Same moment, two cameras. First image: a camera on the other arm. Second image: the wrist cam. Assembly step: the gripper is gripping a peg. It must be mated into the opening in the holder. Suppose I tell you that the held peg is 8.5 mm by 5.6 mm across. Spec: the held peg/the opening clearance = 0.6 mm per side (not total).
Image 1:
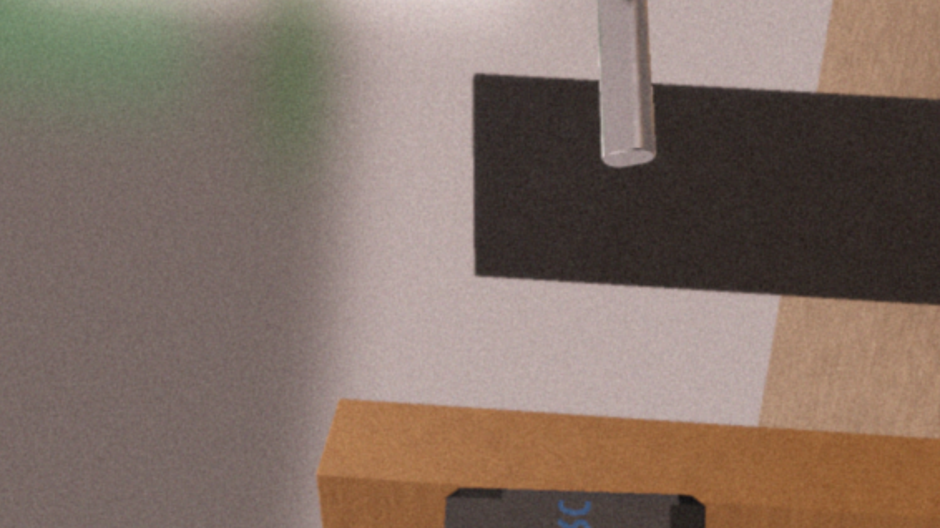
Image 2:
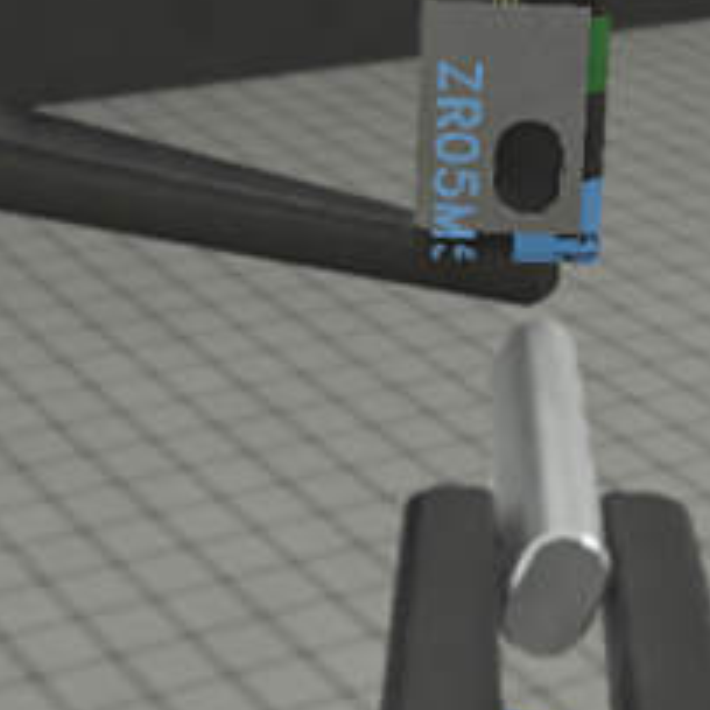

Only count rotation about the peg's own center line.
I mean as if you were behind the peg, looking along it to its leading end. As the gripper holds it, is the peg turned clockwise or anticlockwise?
Clockwise
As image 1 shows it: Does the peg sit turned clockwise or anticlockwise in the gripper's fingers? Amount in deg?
23° anticlockwise
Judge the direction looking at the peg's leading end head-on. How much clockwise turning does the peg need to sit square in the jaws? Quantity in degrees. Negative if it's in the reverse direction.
23
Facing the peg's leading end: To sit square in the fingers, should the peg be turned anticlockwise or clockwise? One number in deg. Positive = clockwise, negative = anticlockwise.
23
